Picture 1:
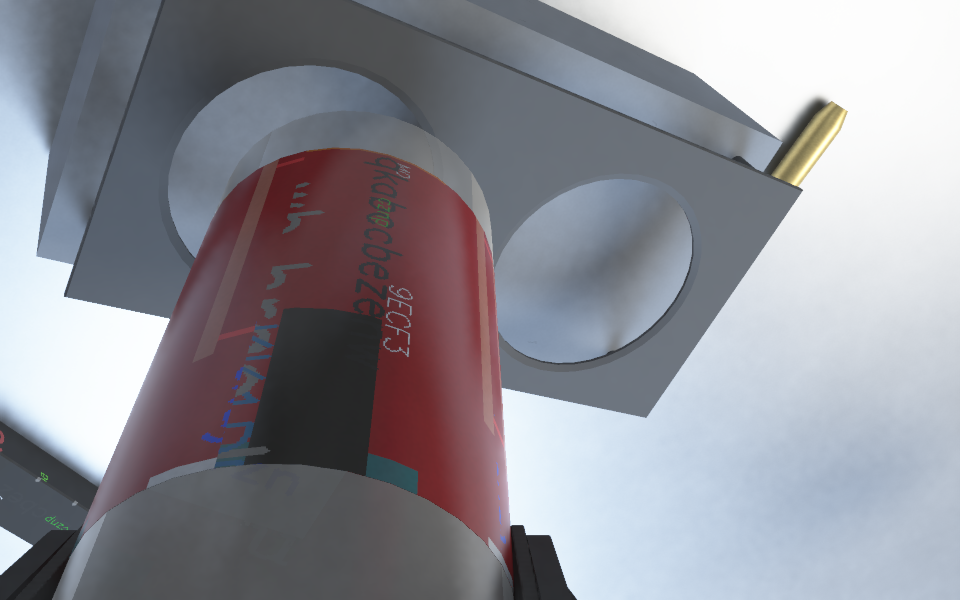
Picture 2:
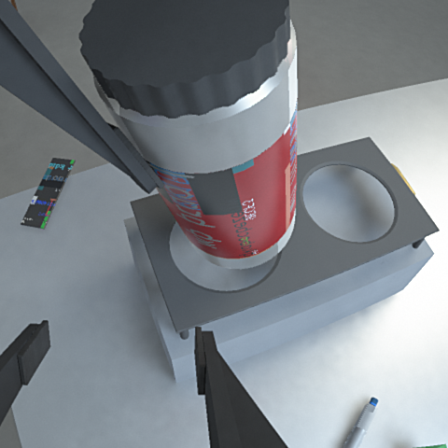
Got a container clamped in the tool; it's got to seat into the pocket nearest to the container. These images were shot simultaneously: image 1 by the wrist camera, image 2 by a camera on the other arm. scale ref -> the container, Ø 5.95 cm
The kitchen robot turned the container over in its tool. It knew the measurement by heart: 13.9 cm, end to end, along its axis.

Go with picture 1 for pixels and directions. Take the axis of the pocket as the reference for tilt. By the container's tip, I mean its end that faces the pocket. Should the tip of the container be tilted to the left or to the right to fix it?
The tip should be tilted to the left.
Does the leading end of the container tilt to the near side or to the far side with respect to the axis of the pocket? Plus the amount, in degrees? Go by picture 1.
far side, 4°
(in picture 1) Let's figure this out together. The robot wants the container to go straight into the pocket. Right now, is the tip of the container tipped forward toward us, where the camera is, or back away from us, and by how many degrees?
Back away from us, 4 degrees.
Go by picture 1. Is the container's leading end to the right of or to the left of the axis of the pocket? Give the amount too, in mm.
right, 8 mm
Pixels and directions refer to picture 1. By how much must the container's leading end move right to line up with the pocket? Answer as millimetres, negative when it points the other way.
-8
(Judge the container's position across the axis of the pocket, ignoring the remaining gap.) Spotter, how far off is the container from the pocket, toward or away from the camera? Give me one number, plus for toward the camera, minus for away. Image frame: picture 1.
-4 mm
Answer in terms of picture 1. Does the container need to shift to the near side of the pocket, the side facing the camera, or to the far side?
near
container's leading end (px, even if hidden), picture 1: (358, 231)
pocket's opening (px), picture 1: (307, 194)
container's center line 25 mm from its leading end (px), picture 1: (347, 295)
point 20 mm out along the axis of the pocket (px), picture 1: (322, 237)
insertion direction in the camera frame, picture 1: [-0.31, -0.56, 0.77]
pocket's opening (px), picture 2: (224, 240)
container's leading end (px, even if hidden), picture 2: (239, 216)
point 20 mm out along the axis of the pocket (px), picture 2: (226, 219)
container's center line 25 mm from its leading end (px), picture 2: (233, 196)
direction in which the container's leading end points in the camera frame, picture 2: [0.19, 0.38, 0.91]
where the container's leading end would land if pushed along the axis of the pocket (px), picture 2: (237, 233)
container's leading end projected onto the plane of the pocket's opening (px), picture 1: (344, 197)
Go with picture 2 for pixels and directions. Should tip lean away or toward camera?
toward
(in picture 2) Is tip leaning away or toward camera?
away
